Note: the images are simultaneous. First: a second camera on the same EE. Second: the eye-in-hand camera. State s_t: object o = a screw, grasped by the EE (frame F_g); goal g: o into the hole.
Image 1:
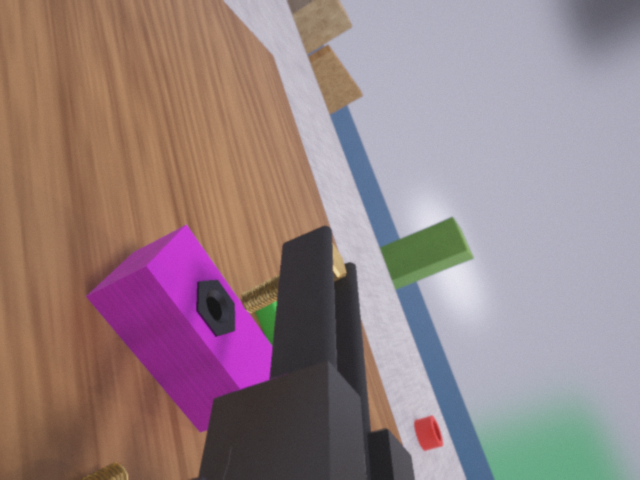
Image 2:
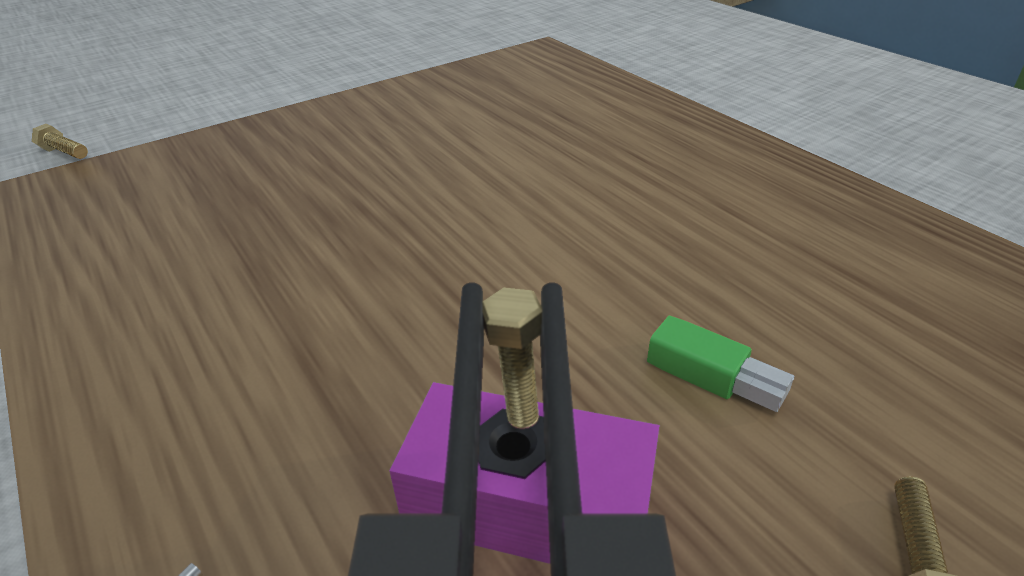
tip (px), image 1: (247, 303)
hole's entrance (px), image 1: (218, 306)
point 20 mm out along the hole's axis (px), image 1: (264, 286)
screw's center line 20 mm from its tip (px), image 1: (294, 279)
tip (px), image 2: (523, 417)
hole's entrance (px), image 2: (513, 440)
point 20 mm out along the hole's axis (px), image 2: (511, 388)
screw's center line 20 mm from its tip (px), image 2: (516, 359)
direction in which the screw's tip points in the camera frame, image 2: [0.08, 0.79, 0.61]
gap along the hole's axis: 10.9 mm
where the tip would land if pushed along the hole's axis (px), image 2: (523, 444)
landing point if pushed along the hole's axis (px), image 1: (222, 313)
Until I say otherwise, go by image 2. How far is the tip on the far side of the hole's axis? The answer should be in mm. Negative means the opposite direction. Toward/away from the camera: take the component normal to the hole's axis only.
-1.3
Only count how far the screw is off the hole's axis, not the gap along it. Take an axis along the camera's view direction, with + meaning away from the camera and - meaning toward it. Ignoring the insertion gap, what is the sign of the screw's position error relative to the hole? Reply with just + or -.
-
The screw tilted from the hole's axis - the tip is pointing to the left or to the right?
right
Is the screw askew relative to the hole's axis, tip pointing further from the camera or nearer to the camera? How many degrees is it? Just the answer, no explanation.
nearer, 1°
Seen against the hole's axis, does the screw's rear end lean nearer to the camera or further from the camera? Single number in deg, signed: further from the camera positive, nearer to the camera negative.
1
